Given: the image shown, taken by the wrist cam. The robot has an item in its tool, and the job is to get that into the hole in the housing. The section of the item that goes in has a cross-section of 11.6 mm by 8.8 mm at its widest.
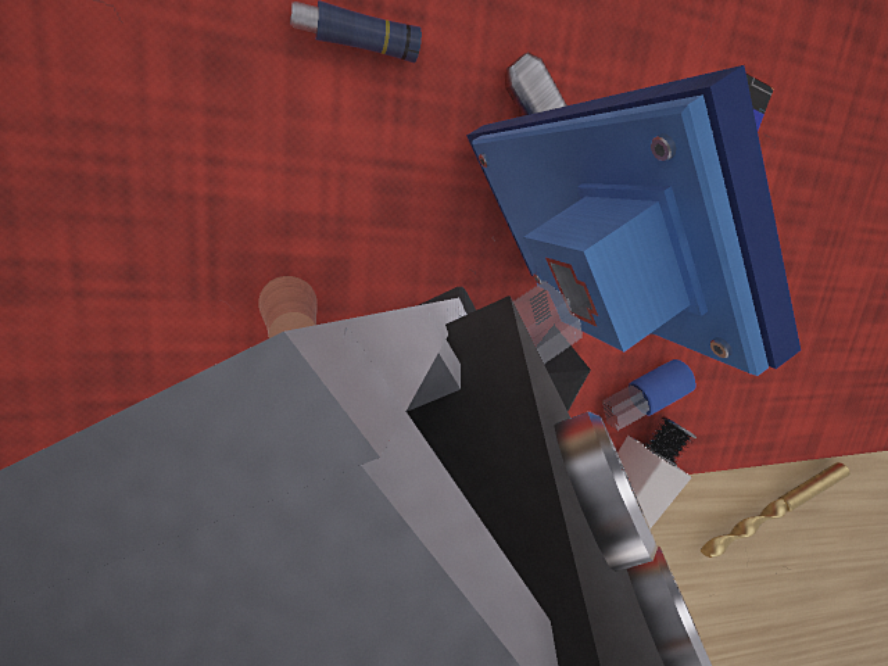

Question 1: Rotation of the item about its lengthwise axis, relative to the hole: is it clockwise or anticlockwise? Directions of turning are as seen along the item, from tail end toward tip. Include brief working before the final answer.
Across its tip, its midline runs from (546, 298) to (577, 324)
Matched to the hole, that would run from (549, 305) to (575, 317)
So it's rolled about 22° clockwise
So: clockwise

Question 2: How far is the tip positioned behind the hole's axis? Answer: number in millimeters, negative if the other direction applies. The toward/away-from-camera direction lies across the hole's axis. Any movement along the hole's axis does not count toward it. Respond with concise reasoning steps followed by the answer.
Tip at (561, 310), hole at (571, 291)
Gap along the axis ≈ 5.8 mm
Pushed straight in, it lands at (587, 293)
Its miss has a component of 11.8 px toward the viewer
Scale that way ≈ 2.09 px/mm
Offset = 11.8 / 2.09 = 5.6 mm
So: -5.6

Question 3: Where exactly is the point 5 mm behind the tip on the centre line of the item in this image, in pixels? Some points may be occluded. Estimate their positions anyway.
(539, 326)

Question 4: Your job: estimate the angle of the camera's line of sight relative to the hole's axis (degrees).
68 deg

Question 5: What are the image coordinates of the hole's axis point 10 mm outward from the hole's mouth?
(529, 319)
